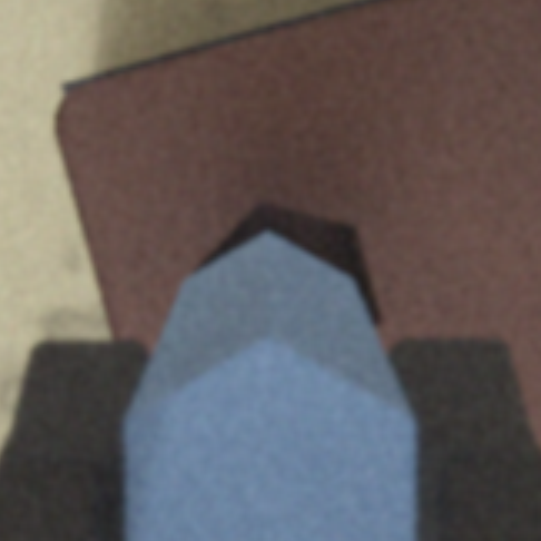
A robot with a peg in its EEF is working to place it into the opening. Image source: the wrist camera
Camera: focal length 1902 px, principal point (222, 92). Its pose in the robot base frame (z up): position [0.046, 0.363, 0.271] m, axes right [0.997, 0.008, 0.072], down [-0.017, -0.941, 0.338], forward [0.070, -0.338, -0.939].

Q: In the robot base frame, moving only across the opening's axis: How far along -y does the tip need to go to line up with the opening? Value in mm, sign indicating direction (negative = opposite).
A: -0.2

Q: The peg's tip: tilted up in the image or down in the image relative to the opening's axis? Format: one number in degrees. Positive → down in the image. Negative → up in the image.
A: 0.0

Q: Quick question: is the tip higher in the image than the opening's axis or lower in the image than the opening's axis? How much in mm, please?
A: Lower, 0.2 mm

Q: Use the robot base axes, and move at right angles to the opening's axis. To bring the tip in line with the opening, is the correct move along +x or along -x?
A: +x

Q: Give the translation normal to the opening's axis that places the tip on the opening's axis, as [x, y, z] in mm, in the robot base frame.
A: [2.4, 0.2, 0.2]

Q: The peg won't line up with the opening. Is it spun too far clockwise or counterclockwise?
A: It's spun 15.2° too far clockwise.

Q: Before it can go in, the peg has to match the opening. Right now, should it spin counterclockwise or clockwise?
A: counterclockwise

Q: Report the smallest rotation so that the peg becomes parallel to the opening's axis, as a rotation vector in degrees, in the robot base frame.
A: [0, 0, 0]

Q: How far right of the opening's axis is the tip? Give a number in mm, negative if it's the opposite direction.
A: -2.4

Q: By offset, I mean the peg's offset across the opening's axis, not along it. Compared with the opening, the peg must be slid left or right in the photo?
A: Right

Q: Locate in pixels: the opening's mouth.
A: (287, 296)

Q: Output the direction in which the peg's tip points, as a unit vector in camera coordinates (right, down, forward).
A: [0.02, -0.01, 1.00]

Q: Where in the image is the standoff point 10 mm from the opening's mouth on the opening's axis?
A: (288, 305)

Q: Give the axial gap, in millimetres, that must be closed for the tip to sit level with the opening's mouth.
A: Hard to tell when looking along the axis: about 24 to 49 mm. A side view would help.

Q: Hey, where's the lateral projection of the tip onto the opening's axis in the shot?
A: (290, 326)

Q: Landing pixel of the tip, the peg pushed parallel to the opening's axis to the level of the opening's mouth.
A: (268, 297)
